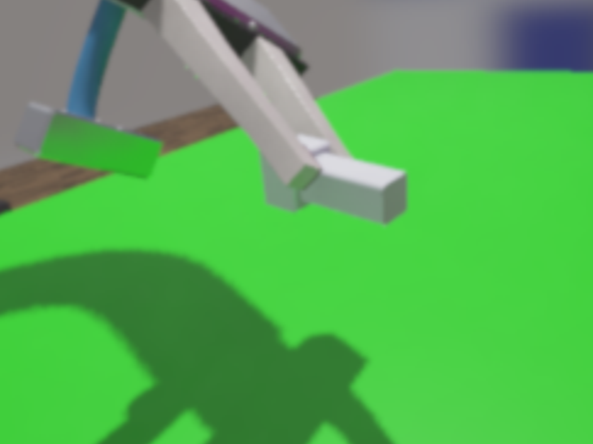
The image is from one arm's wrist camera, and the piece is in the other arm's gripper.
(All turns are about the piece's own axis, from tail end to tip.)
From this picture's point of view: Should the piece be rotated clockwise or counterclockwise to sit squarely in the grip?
clockwise
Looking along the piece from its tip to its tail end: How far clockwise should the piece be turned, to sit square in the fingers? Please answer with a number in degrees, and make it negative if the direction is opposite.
31
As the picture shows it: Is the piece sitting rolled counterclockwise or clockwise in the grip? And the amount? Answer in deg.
counterclockwise, 31°
